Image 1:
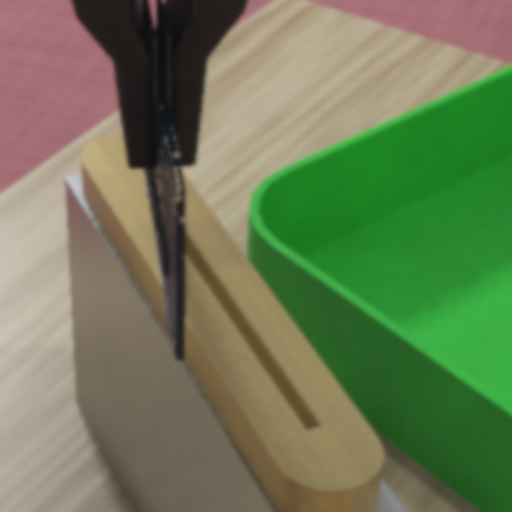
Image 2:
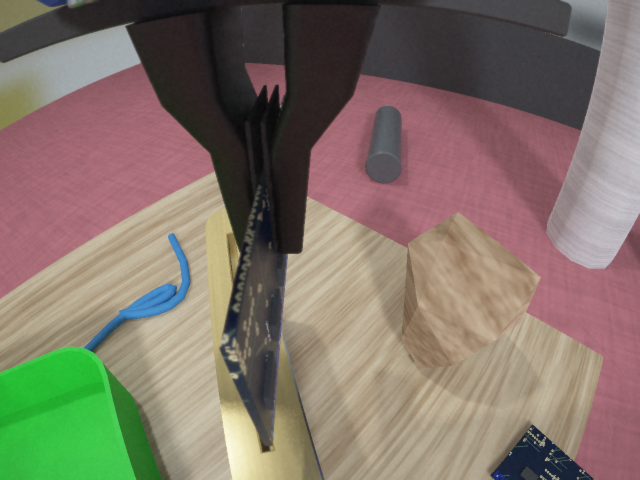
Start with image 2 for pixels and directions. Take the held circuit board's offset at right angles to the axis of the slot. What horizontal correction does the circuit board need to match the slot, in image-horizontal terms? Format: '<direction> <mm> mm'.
left 12.1 mm
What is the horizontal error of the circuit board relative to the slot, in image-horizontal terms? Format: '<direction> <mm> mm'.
right 12.1 mm
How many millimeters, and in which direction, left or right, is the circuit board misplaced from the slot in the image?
12.1 mm, right
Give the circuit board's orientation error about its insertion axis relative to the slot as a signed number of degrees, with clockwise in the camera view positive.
15°
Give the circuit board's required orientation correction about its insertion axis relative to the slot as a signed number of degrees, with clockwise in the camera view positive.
-15°
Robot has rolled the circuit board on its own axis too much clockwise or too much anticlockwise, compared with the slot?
clockwise
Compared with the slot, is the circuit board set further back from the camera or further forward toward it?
Further forward
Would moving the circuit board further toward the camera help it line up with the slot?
No
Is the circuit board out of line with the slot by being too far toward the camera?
Yes
